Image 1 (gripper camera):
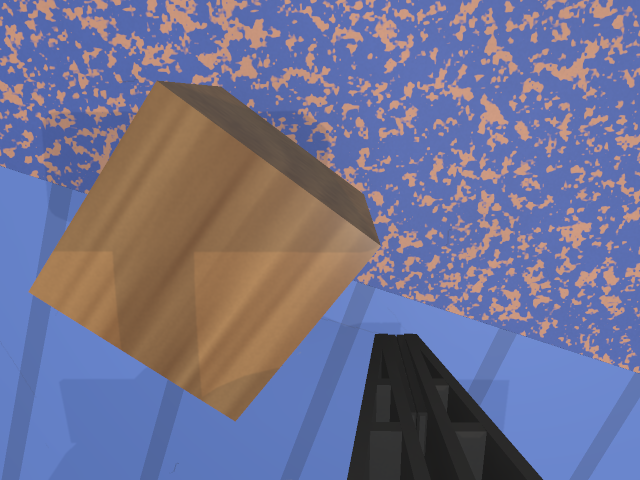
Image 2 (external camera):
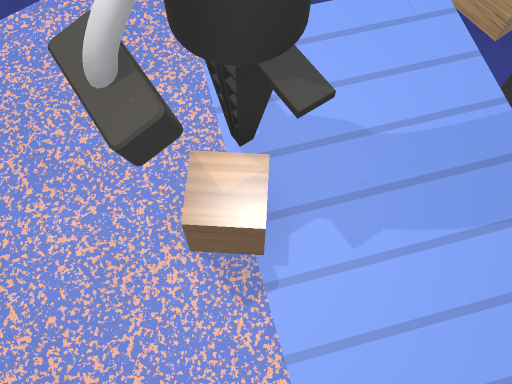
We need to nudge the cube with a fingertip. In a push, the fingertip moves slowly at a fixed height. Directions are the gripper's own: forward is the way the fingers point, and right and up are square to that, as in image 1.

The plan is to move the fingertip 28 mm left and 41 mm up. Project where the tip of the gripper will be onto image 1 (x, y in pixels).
(296, 218)

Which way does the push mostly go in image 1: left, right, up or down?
up

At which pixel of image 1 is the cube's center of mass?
(227, 234)

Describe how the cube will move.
It slides, and turns counterclockwise by about 25° (seen from above).
